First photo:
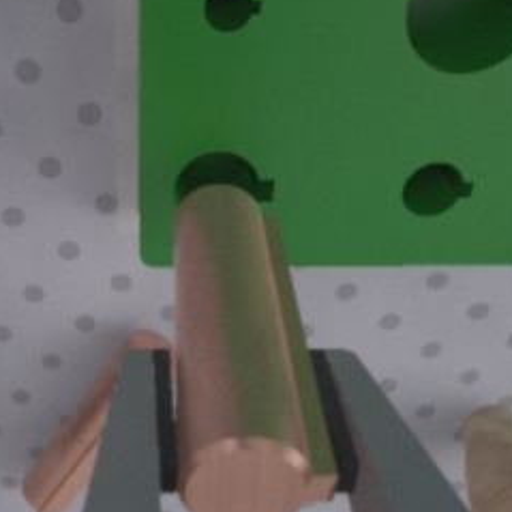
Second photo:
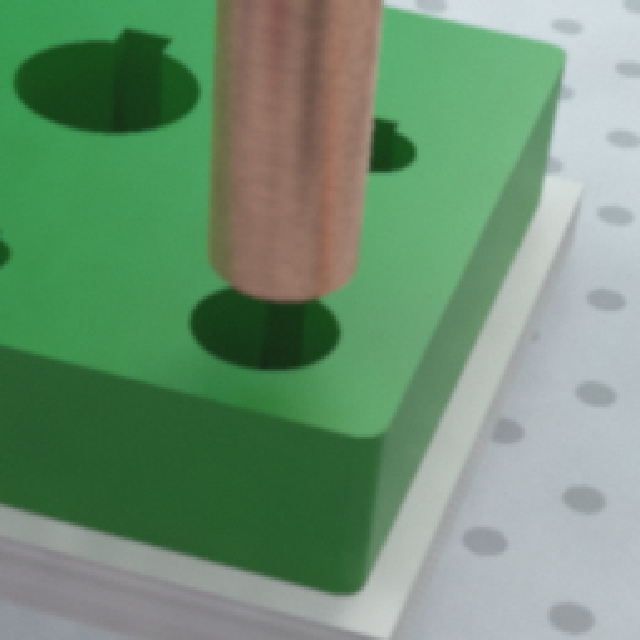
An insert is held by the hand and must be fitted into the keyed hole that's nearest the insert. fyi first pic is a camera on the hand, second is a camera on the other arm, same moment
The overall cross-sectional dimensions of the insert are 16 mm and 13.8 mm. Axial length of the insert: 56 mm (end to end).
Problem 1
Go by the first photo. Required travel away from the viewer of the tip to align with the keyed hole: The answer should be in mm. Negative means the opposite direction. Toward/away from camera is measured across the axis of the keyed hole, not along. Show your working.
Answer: The first photo: tip at [217, 221], keyed hole at [217, 191]
The second photo: tip at [282, 262], keyed hole at [265, 326]
Let g be the gap along the axis, d the offset away from the first photo's camera, and s the offset to the right in the first photo
s ≈ -0.9 mm
In the first photo it looks 4.6 mm out along the axis: 0.47 g + 0.88 d + 0.01 s = 4.6
In the second photo it looks 5.8 mm out along the axis: 0.83 g - 0.03 d + 0.56 s = 5.8
Solving: g = 7.6 mm, d = 1.2 mm
Final answer: -1.2

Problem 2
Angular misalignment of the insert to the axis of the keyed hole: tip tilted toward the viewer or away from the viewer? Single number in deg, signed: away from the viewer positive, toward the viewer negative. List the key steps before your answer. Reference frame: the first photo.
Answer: If it were straight, the insert would be seen about 30° from end-on
It's seen about 29° from end-on
Its tail end leans 30 - 29 = 1° toward the viewer, so its tip points away from the viewer
Final answer: 1

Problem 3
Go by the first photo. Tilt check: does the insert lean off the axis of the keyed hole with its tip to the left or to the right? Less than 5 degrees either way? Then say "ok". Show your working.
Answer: Tip at [217, 221]
50 mm back along its center line: [241, 453]
If it were straight, that would be at [260, 456]
The difference has a component of 17.7 px to the left
At about 9.5 px/mm, that's 17.7 / 9.5 = 1.9 mm
Its tail end leans asin(1.9 / 50) = 2° that way, so its tip points to the right
Final answer: ok
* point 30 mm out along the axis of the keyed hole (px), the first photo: [237, 296]
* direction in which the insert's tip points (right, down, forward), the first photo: [0.04, -0.57, 0.82]
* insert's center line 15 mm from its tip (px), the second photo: [292, 115]
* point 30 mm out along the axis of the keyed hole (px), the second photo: [290, 24]
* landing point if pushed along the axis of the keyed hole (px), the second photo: [276, 333]
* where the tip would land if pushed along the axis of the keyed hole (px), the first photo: [213, 198]
